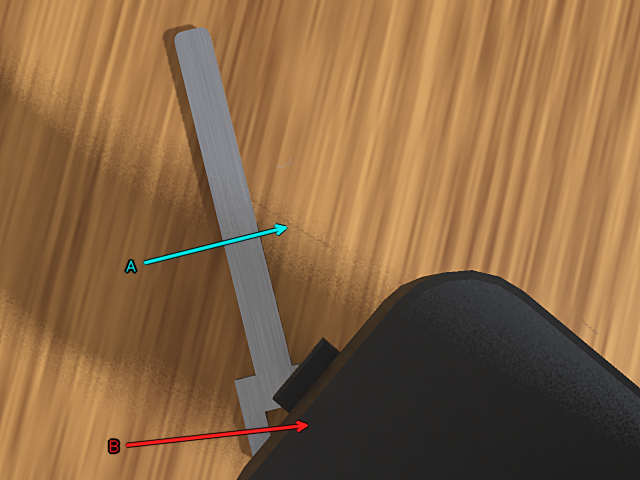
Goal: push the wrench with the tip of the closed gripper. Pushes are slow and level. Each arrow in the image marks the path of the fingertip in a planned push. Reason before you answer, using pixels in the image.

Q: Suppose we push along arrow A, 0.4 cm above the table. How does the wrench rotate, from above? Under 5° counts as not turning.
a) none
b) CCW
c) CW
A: Center of mass: (247, 258)
Path: (145, 262) to (284, 227)
Looking along the push, its line passes 0.8 cm left of the center of mass.
Pushing on the left turns it clockwise.
Answer: c
